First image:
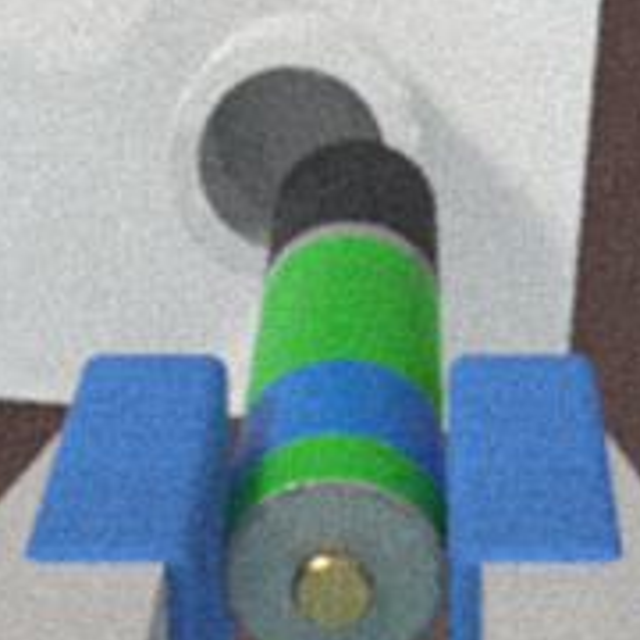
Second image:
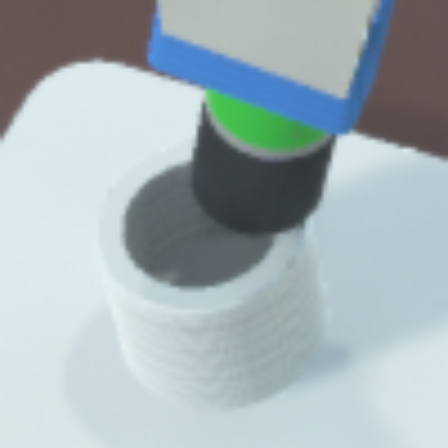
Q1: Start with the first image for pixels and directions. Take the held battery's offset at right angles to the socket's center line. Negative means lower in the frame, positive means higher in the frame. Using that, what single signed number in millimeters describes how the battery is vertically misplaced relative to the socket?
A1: -4.3 mm

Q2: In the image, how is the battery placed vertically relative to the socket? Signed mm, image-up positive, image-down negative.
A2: -4.3 mm

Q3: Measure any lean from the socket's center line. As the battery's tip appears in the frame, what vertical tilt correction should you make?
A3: Tip tilted down

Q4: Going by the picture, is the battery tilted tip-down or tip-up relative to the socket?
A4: tip-up

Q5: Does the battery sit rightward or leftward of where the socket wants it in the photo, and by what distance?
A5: Rightward, 5.8 mm
